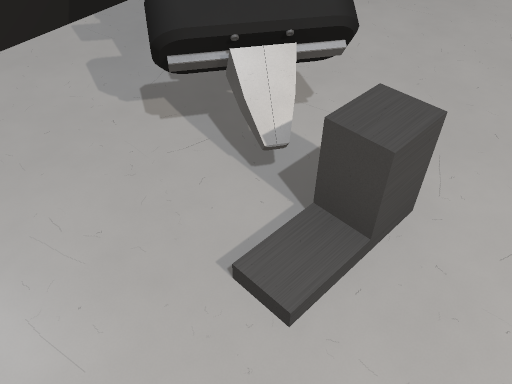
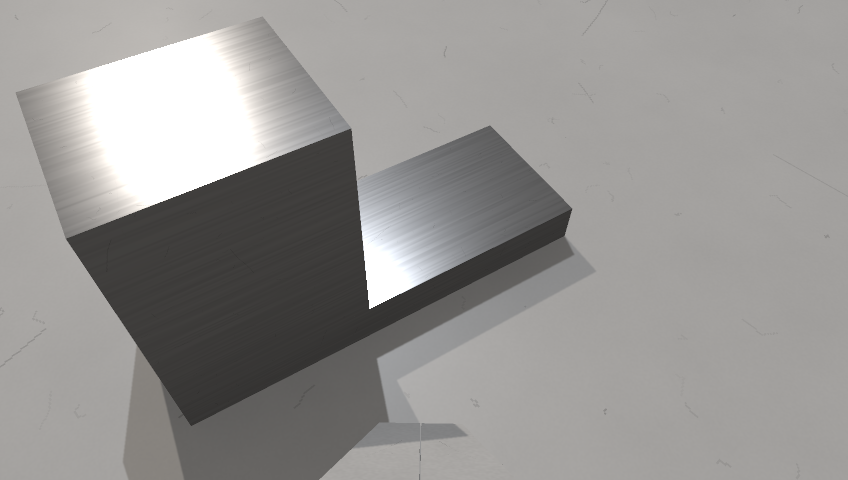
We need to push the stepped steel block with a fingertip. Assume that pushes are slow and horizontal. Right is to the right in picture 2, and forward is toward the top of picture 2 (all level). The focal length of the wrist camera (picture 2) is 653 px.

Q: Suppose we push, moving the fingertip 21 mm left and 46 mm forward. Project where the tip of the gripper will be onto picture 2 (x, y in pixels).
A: (332, 250)

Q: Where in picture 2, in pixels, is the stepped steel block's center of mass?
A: (272, 231)

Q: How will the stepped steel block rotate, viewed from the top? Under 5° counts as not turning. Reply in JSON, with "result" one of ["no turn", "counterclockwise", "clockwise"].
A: {"result": "counterclockwise"}

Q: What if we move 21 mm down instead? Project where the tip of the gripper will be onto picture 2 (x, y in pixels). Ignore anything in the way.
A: (419, 478)

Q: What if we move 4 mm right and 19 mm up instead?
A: (441, 399)

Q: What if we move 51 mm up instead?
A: (422, 294)
